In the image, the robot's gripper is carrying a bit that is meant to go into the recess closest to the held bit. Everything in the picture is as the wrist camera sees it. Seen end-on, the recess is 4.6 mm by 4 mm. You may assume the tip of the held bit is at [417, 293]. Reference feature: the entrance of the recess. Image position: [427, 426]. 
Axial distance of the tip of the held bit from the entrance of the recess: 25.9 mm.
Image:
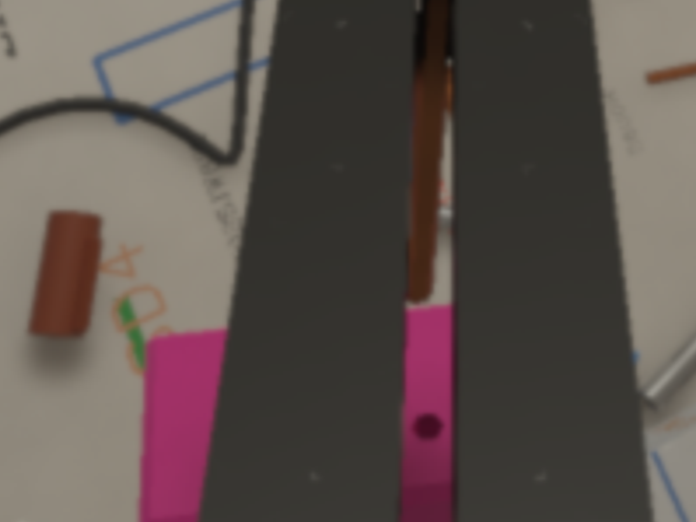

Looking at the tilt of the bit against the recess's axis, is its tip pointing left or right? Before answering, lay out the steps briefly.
Tip at [417, 293]
30 mm back along its center line: [428, 114]
If it were straight, that would be at [420, 114]
The difference has a component of 8.0 px right
At about 8.63 px/mm, that's 8.0 / 8.63 = 0.9 mm
Its tail end leans asin(0.9 / 30) = 2° that way, so its tip points left
=> left
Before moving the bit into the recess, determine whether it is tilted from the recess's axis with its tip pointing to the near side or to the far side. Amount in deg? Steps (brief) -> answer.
If it were straight, the bit would be seen about 41° from end-on
It's seen about 41° from end-on
Its tail end leans 41 - 41 = 0°
=> 0°
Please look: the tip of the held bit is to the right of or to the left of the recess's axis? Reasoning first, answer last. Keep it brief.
Tip at [417, 293], recess at [427, 426]
Gap along the axis ≈ 25.9 mm
Pushed straight in, it lands at [415, 428]
Its miss has a component of 12.6 px left
Scale that way ≈ 7.48 px/mm
Offset = 12.6 / 7.48 = 1.7 mm
=> left
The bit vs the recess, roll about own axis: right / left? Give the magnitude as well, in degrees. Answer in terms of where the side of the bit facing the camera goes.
Hard to tell from this view: probably between 4° left and 27° right. A closer look or another angle would help.
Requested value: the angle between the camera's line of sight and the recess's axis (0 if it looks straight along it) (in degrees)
37
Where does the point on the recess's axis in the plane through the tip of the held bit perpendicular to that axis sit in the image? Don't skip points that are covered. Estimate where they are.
[431, 292]
